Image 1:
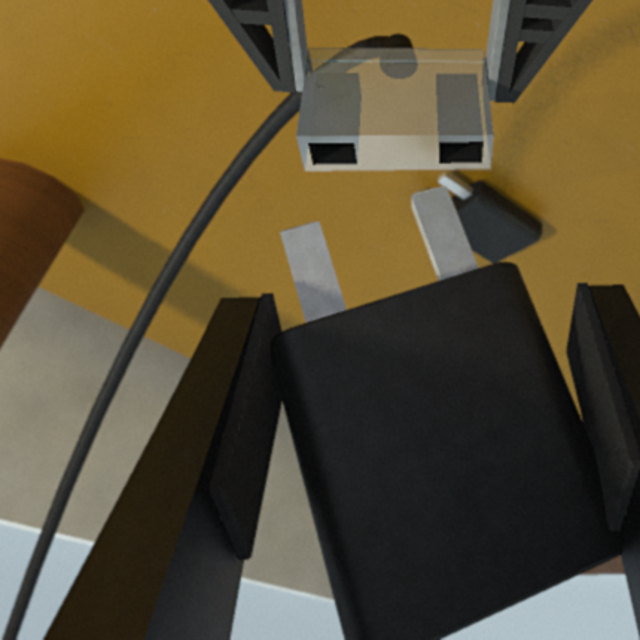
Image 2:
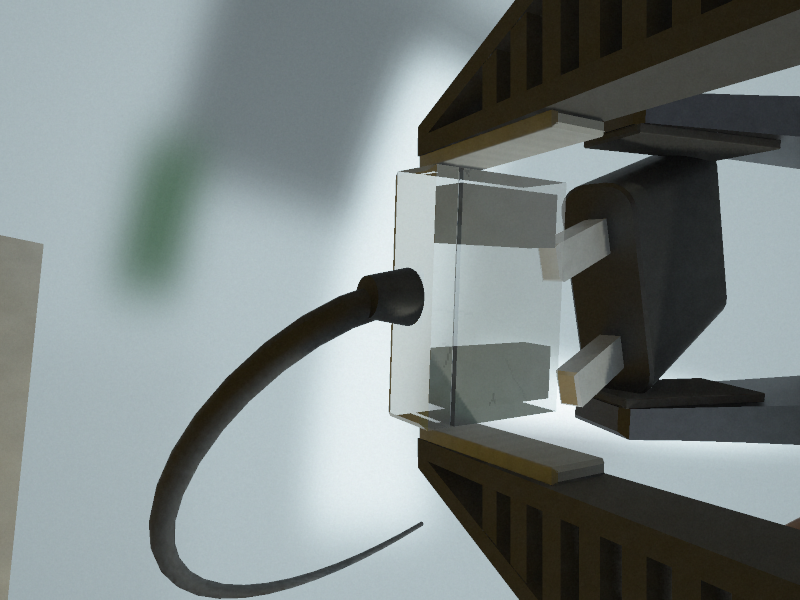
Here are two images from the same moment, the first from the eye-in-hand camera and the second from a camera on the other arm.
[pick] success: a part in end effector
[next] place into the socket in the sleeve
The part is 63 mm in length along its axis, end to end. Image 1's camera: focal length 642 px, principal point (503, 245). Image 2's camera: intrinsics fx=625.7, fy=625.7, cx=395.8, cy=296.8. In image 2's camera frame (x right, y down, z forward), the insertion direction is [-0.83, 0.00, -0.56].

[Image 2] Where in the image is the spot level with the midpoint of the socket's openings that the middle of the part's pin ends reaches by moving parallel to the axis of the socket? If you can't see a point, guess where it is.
(517, 330)
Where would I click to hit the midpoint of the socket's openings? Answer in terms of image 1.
(397, 153)
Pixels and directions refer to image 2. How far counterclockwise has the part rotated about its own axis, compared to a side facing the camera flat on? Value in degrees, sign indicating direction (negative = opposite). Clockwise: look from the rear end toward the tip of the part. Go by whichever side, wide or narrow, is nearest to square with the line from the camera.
34.4
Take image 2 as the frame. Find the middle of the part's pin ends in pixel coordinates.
(558, 328)
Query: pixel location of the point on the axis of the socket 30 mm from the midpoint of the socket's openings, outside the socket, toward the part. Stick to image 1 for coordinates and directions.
(396, 301)
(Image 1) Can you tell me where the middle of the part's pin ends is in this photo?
(365, 211)
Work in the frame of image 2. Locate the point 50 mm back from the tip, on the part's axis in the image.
(669, 248)
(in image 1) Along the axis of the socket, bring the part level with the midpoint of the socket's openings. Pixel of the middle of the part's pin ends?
(367, 170)
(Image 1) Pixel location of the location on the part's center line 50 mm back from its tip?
(466, 507)
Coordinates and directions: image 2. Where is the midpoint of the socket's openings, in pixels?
(539, 296)
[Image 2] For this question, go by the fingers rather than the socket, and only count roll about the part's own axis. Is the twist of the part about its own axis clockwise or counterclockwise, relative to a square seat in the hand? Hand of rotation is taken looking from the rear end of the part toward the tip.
clockwise
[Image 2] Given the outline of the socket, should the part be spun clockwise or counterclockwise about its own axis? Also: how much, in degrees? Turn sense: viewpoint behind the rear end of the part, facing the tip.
0.0°
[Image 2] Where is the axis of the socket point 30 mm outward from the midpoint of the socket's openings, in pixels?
(659, 295)
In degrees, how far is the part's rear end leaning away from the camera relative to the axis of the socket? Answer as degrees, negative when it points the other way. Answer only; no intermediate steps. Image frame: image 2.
11.3
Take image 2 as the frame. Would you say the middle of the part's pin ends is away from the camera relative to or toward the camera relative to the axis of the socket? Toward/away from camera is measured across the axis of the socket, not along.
away
